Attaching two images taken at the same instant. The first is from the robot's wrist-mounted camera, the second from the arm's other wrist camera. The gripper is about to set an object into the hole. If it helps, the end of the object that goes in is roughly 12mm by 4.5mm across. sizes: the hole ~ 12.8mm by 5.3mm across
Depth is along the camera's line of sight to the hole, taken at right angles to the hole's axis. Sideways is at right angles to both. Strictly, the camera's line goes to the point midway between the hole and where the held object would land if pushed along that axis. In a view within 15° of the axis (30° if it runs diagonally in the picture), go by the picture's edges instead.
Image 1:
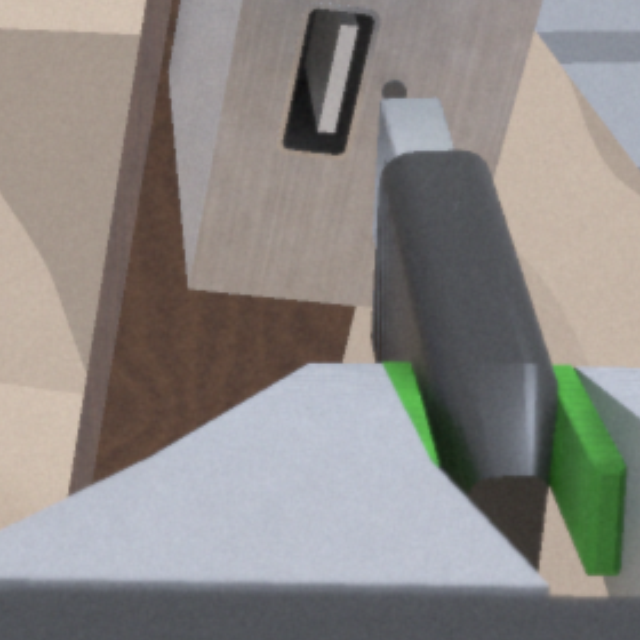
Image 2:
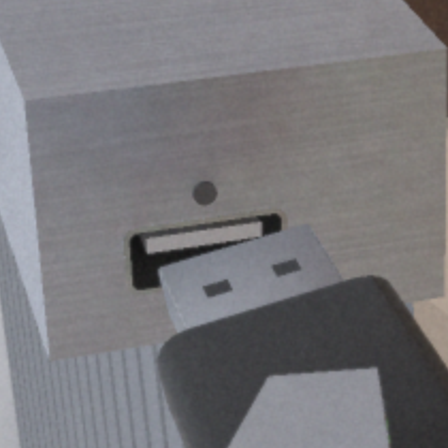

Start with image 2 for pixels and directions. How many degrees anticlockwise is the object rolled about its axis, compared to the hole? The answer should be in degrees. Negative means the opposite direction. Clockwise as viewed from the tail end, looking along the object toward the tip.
9

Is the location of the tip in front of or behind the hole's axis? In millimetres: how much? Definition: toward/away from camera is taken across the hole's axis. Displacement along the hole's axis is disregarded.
4.4 mm in front

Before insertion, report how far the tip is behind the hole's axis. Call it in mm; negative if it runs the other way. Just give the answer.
-4.4

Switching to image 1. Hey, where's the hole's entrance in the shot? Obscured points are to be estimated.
(327, 83)

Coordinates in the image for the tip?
(405, 167)

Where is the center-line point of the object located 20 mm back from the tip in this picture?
(444, 319)

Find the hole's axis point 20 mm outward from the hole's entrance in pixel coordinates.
(356, 218)

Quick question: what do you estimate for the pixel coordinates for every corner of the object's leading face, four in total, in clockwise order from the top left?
(379, 97), (440, 95), (430, 233), (371, 235)

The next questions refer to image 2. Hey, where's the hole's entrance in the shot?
(207, 251)

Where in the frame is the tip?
(239, 269)

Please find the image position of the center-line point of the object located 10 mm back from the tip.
(273, 331)

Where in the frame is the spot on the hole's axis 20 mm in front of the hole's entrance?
(269, 371)

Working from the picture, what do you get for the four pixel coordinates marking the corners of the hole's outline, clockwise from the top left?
(128, 234), (281, 212), (283, 267), (132, 291)

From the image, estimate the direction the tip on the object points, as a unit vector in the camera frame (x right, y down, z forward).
[-0.33, -0.44, 0.83]

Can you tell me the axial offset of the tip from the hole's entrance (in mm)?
12.2

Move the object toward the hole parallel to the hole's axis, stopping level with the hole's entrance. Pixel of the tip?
(202, 201)

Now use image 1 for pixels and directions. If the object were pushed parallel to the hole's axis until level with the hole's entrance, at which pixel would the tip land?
(384, 88)
